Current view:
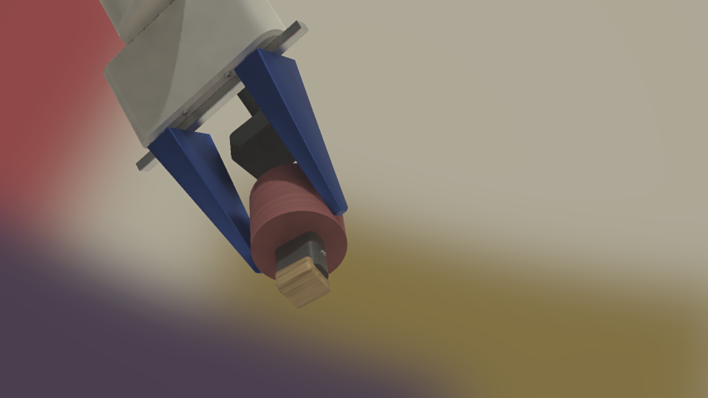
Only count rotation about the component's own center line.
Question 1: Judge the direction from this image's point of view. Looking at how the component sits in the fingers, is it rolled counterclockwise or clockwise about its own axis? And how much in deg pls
Clockwise, 11 deg
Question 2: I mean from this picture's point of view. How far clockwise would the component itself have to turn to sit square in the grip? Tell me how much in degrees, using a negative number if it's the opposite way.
-11
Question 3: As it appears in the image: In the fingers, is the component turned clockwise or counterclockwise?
Clockwise
